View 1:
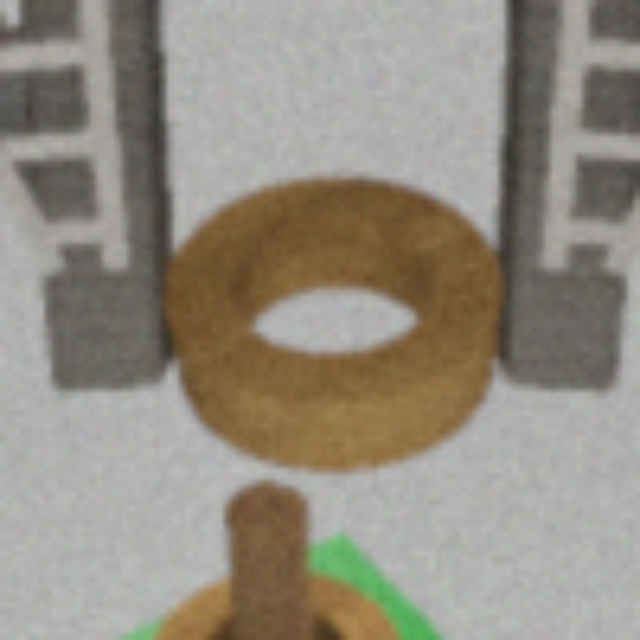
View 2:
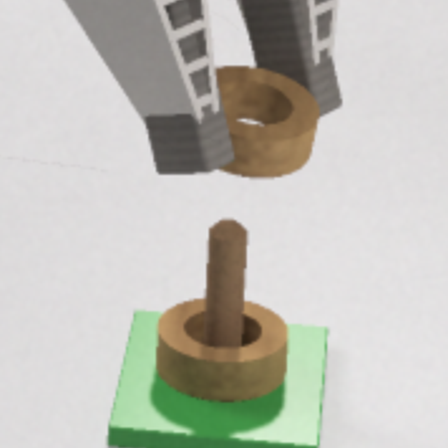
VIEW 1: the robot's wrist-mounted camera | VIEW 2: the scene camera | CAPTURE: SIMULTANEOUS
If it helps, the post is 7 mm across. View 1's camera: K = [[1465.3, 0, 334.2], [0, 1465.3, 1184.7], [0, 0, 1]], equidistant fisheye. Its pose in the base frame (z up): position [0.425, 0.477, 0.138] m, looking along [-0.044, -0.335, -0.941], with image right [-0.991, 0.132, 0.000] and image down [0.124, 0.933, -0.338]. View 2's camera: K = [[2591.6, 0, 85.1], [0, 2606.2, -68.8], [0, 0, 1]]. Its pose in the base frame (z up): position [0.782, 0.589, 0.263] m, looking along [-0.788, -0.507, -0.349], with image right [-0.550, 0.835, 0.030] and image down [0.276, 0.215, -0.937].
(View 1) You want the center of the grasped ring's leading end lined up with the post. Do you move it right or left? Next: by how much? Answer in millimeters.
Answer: left, 5.7 mm
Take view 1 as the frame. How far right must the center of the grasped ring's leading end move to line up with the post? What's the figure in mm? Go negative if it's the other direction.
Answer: -5.7
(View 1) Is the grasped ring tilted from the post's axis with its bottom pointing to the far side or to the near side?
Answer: far side
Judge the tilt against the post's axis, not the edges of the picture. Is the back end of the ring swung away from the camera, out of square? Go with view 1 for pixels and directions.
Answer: No
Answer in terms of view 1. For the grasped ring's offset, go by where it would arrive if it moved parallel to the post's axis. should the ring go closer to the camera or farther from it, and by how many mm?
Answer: closer to the camera, 1.3 mm
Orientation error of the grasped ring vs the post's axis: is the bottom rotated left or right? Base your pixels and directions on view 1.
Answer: right
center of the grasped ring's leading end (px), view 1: (336, 354)
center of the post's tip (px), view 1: (266, 496)
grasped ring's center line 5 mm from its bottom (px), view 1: (334, 310)
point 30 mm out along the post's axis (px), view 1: (251, 186)
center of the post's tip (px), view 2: (228, 223)
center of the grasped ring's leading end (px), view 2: (245, 140)
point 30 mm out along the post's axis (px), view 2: (237, 67)
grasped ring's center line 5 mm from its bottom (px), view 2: (250, 117)
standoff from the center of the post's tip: 13.7 mm
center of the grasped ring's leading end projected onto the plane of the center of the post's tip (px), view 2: (241, 210)
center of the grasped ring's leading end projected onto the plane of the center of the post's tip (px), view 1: (336, 483)
